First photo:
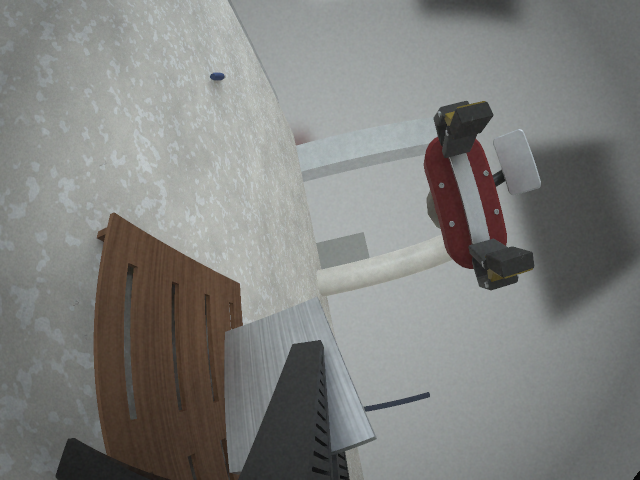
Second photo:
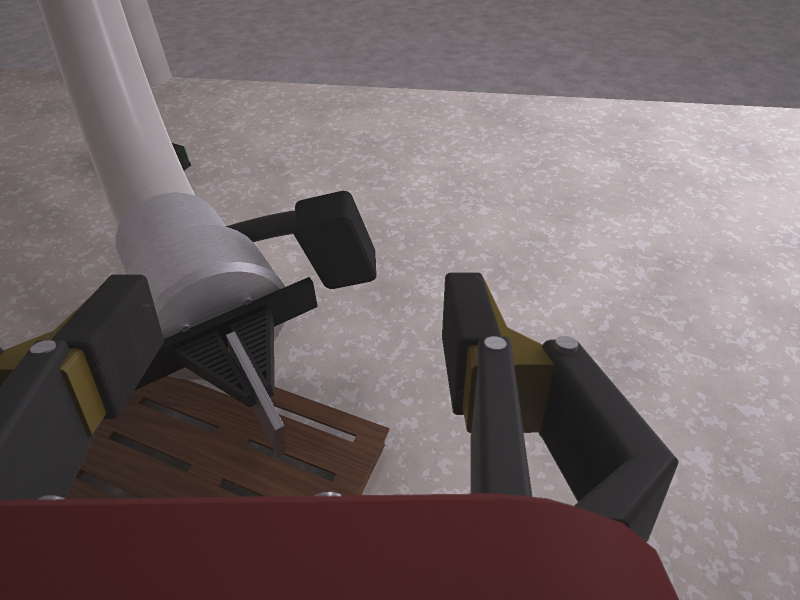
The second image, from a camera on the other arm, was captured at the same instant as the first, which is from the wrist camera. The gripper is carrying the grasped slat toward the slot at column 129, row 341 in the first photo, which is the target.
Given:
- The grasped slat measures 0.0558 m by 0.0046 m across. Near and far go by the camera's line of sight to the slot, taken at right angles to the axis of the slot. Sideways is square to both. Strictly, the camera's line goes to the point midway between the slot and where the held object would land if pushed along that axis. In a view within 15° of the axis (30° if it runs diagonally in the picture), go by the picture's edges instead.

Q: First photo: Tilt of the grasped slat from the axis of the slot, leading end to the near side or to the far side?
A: near side

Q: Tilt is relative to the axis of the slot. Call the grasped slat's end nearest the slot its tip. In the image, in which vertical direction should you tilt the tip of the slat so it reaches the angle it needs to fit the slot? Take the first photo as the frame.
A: Up

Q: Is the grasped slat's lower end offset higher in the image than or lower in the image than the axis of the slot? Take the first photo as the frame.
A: lower

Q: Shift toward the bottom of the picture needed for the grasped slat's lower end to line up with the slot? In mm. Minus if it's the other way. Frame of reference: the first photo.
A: -16.9

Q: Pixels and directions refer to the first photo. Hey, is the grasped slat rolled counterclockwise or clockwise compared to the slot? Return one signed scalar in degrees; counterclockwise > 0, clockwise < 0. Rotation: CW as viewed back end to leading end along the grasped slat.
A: -34

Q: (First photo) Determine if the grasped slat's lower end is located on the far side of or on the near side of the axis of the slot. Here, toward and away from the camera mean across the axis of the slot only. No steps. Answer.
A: far side
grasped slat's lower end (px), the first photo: (227, 395)
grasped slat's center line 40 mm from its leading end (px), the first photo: (341, 357)
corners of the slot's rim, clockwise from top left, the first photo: (128, 262), (137, 266), (141, 420), (130, 421)
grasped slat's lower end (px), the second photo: (258, 410)
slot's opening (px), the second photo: (311, 422)
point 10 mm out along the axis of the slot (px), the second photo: (309, 413)
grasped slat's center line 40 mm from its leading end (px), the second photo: (253, 378)
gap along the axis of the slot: 28.3 mm
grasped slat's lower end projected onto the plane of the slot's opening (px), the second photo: (268, 437)
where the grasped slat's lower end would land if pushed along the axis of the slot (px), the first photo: (167, 390)

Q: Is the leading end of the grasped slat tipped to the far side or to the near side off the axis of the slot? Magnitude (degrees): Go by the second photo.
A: far side, 13°

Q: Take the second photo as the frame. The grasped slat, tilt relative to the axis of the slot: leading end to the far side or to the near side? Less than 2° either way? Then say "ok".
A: far side

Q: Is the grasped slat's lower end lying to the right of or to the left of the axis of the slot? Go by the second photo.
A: left

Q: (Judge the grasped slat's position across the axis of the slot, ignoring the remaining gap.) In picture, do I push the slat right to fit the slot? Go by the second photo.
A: Yes
